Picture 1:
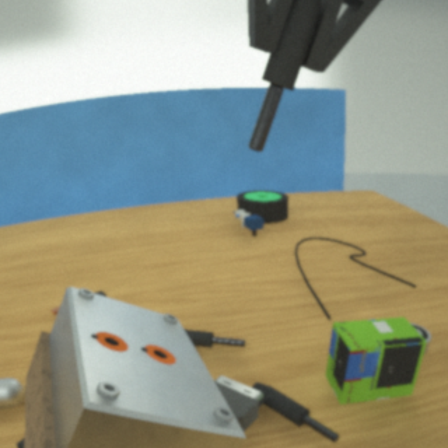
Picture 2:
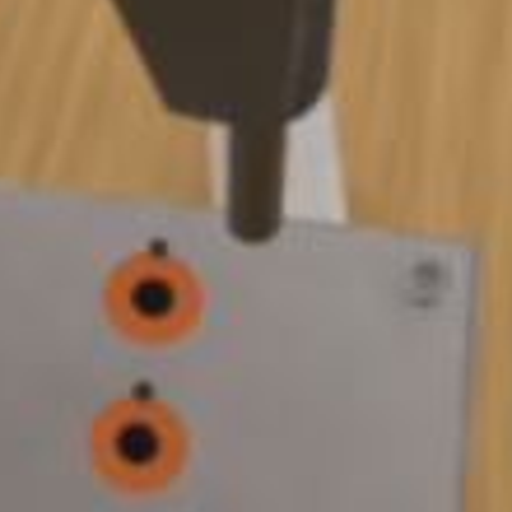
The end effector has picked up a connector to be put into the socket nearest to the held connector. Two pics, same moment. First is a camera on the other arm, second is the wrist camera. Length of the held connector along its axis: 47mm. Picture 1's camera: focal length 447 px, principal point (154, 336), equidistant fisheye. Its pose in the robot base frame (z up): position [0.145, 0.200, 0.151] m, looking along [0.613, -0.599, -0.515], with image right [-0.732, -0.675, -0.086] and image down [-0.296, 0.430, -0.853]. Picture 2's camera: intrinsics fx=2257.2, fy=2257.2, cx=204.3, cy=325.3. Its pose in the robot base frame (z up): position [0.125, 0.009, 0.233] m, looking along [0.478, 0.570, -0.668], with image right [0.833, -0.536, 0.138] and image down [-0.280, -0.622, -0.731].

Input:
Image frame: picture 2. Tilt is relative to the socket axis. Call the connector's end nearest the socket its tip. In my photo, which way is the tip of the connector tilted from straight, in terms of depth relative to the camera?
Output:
Toward the camera
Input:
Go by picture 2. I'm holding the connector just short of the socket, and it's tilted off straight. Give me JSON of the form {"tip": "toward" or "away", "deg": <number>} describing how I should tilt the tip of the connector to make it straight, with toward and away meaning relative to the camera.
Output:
{"tip": "away", "deg": 8.3}
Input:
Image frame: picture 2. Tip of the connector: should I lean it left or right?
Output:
Left.
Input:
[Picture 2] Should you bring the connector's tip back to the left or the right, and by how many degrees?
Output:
The left, 8.5°
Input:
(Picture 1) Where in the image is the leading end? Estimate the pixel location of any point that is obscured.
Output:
(254, 150)
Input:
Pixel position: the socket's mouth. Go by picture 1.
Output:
(160, 354)
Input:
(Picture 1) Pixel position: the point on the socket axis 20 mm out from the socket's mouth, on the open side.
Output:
(190, 291)
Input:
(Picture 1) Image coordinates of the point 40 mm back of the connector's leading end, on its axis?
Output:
(303, 7)
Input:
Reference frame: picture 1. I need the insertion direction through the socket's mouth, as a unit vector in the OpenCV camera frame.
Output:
[-0.39, 0.84, 0.38]
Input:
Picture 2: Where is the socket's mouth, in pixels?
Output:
(137, 443)
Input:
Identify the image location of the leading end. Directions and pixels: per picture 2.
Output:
(253, 224)
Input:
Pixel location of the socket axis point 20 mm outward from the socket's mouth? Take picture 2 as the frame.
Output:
(156, 380)
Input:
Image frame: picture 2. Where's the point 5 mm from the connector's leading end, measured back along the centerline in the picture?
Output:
(255, 184)
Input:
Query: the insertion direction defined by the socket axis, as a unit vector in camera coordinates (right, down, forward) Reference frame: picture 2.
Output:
[-0.11, 0.32, 0.94]
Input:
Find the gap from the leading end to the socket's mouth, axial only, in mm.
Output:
60.4 mm
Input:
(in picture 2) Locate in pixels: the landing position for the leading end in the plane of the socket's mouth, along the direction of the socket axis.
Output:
(171, 454)
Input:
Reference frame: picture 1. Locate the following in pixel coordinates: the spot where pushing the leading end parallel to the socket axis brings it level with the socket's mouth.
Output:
(159, 349)
